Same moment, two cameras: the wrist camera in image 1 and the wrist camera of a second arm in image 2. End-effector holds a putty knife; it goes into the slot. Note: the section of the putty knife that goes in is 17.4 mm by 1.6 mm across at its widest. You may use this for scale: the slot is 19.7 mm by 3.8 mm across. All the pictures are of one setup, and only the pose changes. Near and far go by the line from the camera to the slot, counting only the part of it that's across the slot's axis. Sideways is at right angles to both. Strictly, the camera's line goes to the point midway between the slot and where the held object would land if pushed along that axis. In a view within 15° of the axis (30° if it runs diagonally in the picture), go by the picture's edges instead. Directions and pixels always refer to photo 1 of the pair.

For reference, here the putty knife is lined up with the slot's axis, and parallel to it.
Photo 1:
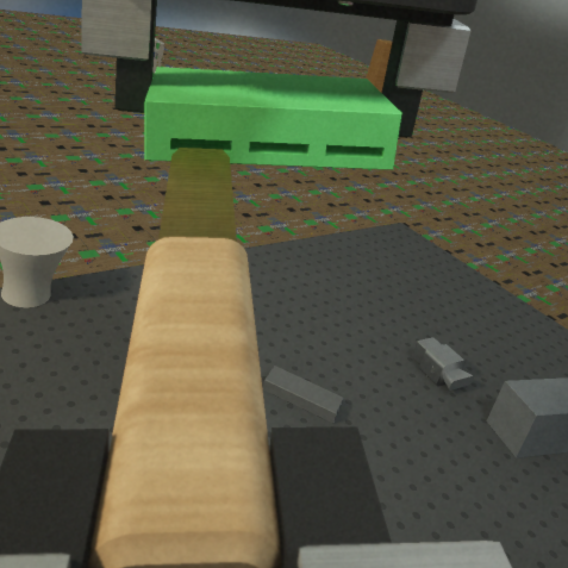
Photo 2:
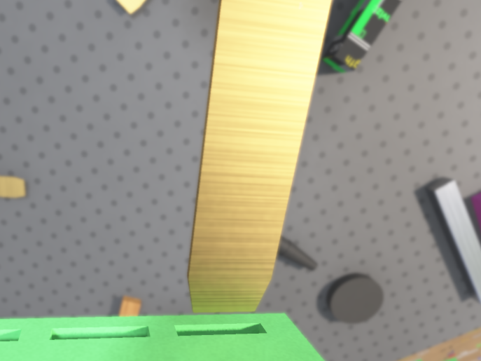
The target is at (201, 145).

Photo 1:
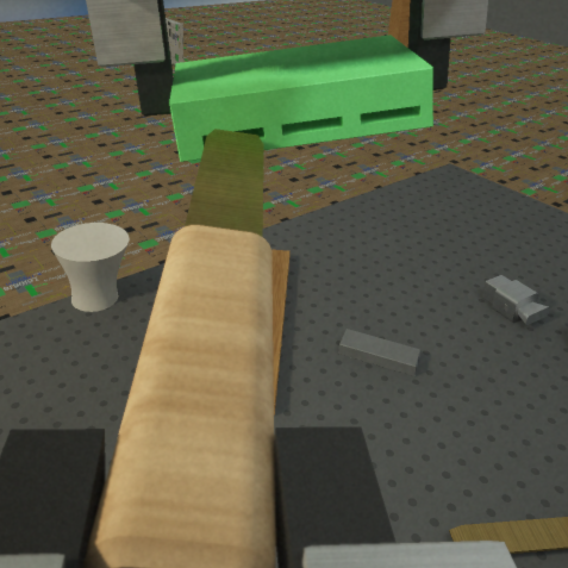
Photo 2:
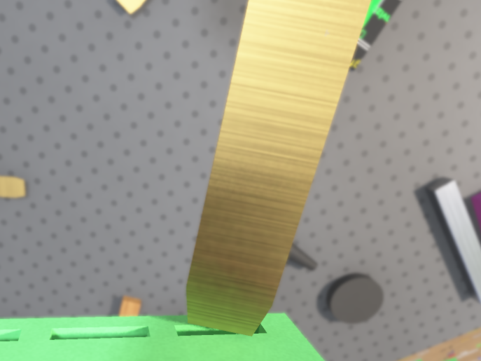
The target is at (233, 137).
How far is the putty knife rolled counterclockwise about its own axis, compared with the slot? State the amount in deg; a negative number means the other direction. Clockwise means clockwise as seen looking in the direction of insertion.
-15.6
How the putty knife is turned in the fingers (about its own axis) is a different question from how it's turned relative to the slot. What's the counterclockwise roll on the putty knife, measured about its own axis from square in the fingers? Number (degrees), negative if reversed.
-4.6
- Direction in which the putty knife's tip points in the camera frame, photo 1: [-0.01, -0.40, 0.92]
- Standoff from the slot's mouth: 0.14 cm

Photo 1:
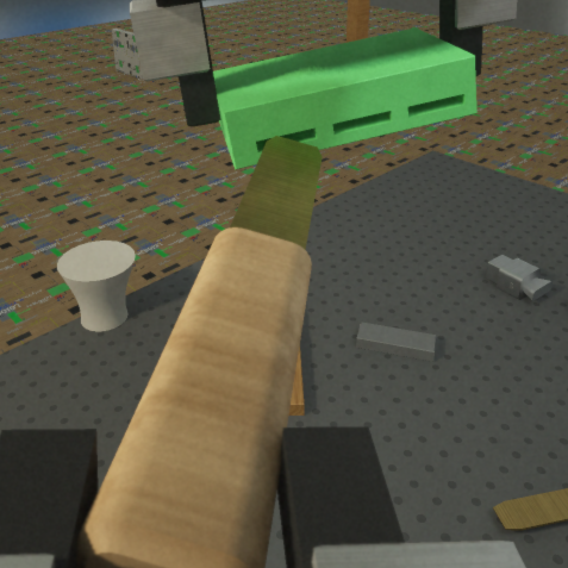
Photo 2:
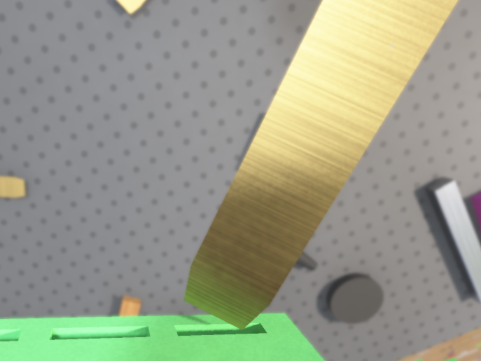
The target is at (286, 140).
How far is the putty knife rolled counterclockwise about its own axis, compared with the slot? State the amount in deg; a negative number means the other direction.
-23.5
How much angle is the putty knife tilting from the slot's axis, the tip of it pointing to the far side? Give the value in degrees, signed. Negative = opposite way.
+9.7
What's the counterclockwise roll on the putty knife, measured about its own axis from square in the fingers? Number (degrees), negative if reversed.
-9.0
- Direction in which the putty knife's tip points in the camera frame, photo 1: [0.14, -0.38, 0.92]
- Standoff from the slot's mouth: 0.38 cm

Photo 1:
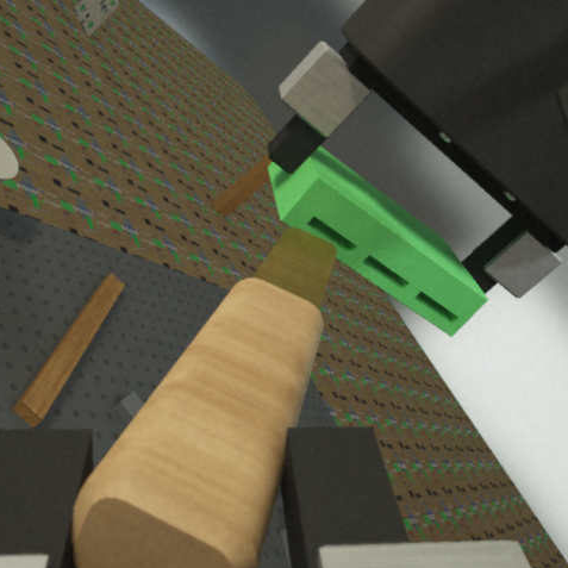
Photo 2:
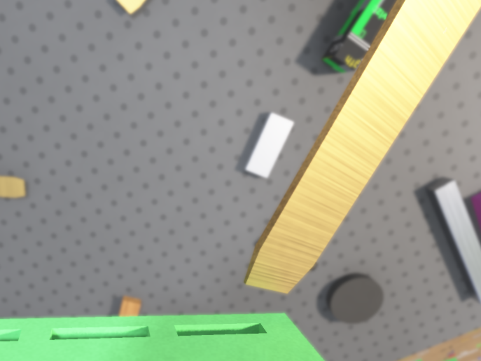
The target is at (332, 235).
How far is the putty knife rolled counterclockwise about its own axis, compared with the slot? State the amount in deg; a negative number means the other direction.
+16.8
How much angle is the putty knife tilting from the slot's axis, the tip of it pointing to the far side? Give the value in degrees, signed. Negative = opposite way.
+17.8
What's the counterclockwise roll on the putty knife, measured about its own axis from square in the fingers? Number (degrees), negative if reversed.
-19.1
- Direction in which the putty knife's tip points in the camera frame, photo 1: [0.18, -0.13, 0.97]
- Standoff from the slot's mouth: 0.92 cm
